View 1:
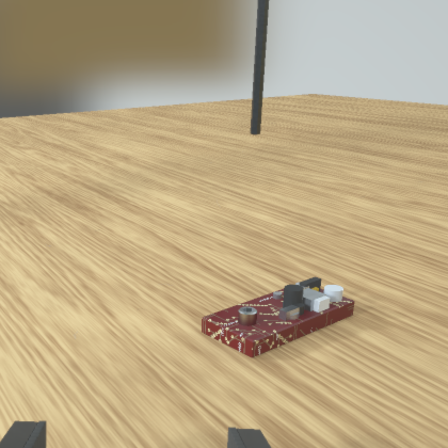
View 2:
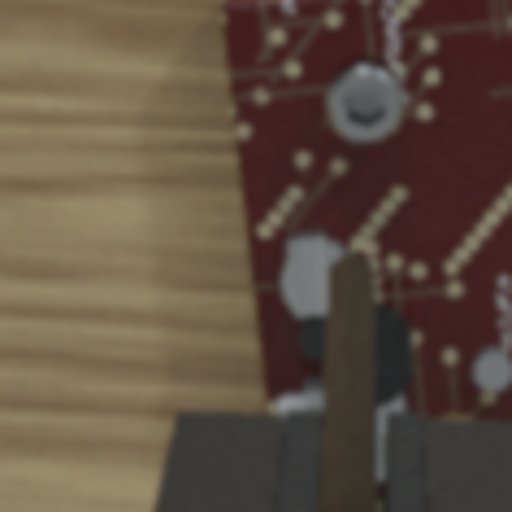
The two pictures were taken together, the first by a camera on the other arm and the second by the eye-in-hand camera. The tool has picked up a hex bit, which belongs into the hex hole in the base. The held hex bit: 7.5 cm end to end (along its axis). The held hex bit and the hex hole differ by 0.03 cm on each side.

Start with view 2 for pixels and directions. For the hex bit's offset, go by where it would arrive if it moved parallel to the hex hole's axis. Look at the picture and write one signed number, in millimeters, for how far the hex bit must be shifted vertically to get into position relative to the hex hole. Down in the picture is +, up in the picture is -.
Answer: +1.8 mm
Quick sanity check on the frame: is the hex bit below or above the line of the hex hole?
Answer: Above
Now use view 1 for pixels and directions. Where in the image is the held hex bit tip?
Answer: (255,134)
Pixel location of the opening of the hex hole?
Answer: (247,309)
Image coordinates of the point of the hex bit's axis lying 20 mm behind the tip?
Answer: (259,69)
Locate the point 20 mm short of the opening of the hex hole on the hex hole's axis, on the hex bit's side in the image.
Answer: (250,260)
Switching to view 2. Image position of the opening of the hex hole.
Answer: (365,106)
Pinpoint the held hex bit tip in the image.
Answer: (351,274)
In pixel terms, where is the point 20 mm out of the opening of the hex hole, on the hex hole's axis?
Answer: (364,154)
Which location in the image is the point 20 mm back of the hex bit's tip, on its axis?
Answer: (350,363)
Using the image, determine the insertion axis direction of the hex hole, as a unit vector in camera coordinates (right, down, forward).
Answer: [0.01, -0.14, 0.99]
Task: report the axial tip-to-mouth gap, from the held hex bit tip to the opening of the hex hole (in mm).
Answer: 65.4
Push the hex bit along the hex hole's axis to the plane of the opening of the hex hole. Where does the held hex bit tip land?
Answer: (357,87)
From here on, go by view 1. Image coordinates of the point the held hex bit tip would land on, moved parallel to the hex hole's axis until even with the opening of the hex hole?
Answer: (245,311)
